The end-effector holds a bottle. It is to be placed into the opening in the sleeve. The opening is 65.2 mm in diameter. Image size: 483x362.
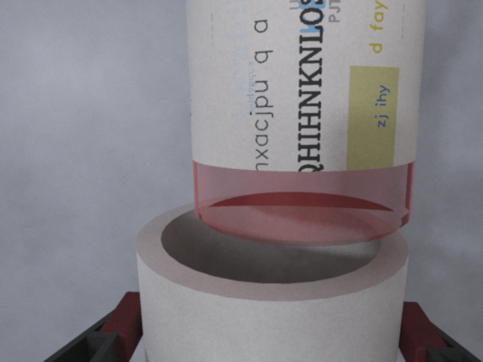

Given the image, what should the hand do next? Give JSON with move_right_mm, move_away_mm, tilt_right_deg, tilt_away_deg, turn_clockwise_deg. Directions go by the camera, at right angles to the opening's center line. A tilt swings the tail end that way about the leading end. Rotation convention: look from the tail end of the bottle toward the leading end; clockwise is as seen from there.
{"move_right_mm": -8.7, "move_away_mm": 0.1, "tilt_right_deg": 1, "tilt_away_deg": -3, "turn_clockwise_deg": 0}
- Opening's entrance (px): [268, 229]
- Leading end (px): [297, 211]
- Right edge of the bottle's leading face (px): [397, 213]
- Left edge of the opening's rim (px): [166, 225]
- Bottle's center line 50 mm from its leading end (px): [299, 37]
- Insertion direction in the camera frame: [0.01, 0.97, 0.24]
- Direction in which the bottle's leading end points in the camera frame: [0.02, 0.98, 0.18]
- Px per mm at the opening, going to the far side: 1.2
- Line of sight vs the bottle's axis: 74.6°
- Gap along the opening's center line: 6.0 mm
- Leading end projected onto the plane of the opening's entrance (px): [297, 230]
